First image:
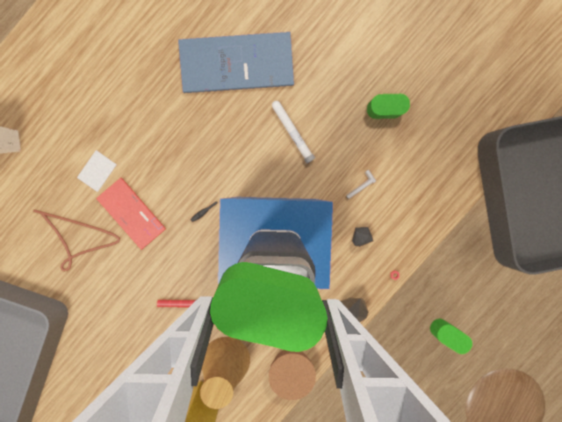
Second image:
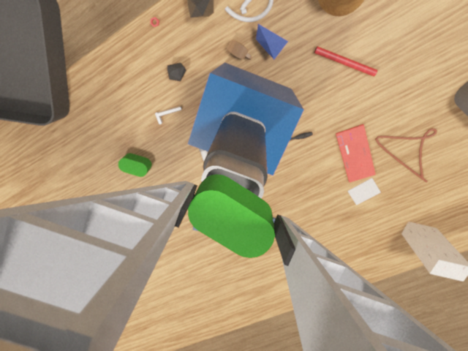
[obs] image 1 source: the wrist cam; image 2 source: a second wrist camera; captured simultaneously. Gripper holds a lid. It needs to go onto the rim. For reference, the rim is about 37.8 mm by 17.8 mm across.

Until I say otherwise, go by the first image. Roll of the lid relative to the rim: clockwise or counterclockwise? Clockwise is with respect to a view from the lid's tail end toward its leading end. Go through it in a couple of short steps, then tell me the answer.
Across its leading end, its midline runs from (219, 282) to (317, 305)
Matched to the rim, that would run from (218, 293) to (319, 295)
So it's rolled about 13° clockwise
Final answer: clockwise
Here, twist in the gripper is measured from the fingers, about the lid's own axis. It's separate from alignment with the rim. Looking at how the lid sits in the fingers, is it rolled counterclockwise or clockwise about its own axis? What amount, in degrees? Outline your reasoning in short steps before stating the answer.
Across its leading end, its midline runs from (219, 282) to (317, 305)
Square in the fingers, that would run from (218, 293) to (319, 295)
So it's rolled about 13° clockwise
Final answer: clockwise, 13°
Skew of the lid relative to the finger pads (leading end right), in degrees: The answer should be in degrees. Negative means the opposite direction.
-1
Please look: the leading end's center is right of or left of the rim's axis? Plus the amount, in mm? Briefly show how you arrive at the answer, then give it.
Leading end at (269, 294), rim at (275, 281)
Gap along the axis ≈ 20.9 mm
Pushed straight on, it lands at (269, 282)
Its miss has a component of 6.1 px left
Scale that way ≈ 2.08 px/mm
Offset = 6.1 / 2.08 = 2.9 mm
Final answer: left, 2.9 mm
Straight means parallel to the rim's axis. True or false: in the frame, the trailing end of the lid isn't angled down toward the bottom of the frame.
False
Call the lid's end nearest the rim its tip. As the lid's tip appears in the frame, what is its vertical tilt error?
Tip tilted up
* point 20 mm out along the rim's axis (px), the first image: (276, 293)
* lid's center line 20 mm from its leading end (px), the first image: (269, 313)
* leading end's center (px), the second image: (234, 205)
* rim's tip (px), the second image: (232, 185)
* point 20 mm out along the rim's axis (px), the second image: (229, 202)
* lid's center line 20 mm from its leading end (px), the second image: (231, 223)
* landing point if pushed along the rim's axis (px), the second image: (237, 187)
